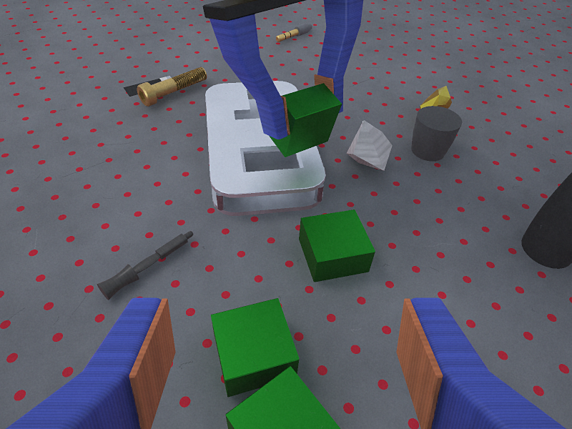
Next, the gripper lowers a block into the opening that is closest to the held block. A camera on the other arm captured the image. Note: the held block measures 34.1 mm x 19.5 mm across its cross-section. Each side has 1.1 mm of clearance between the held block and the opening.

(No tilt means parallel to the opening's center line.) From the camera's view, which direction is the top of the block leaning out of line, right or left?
Right
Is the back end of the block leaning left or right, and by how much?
Right, 8.4°
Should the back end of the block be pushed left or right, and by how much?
Left, 8.4°
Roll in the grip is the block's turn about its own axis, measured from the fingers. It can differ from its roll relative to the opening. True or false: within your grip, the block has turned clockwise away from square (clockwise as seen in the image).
True
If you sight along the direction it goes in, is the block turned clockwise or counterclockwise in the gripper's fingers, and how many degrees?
Clockwise, 4.8 degrees
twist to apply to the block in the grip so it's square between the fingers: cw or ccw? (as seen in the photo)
ccw
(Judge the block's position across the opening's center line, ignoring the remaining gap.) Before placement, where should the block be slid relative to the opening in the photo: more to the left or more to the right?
It should be slid more to the left.
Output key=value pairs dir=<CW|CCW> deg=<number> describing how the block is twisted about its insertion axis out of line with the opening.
dir=CCW deg=24.5
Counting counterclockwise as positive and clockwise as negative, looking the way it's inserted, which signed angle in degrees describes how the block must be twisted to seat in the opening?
-24.5°
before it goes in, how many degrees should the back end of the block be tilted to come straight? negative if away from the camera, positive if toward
-9.9°
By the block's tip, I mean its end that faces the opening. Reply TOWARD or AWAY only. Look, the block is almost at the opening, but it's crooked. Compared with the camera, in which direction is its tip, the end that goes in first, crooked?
AWAY
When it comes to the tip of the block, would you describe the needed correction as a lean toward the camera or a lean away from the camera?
Toward
